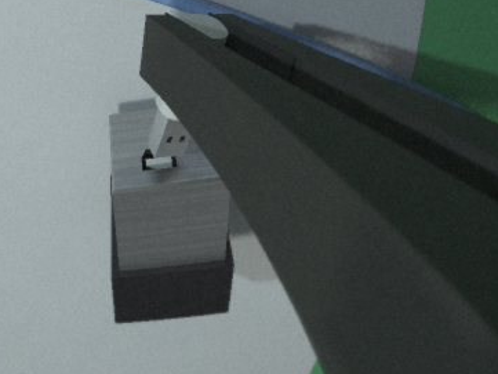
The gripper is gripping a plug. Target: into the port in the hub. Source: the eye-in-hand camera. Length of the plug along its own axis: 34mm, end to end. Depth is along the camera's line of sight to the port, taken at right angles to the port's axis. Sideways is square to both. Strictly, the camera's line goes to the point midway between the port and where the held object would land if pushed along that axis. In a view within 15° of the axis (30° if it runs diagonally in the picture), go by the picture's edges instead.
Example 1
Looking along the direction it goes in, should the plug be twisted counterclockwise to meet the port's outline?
No.
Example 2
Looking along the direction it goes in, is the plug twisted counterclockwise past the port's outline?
Yes.
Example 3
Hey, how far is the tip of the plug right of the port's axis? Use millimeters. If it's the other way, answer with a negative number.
+1.4
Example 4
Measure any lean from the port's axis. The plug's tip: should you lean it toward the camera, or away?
toward
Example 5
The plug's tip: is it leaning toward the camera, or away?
away
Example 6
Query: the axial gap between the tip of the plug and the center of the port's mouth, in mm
3.6 mm
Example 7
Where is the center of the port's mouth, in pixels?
(158, 158)
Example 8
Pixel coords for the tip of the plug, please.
(163, 147)
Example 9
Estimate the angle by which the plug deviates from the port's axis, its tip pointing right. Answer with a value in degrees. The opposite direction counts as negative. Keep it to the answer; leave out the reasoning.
-19.0
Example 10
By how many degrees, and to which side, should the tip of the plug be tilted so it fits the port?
19.0° to the right
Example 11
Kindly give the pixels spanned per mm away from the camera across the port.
2.7
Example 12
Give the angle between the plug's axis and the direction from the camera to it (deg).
51.4 deg
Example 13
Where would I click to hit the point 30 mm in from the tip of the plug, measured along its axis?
(199, 41)
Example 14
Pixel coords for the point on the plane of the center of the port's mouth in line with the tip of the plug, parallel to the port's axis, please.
(164, 158)
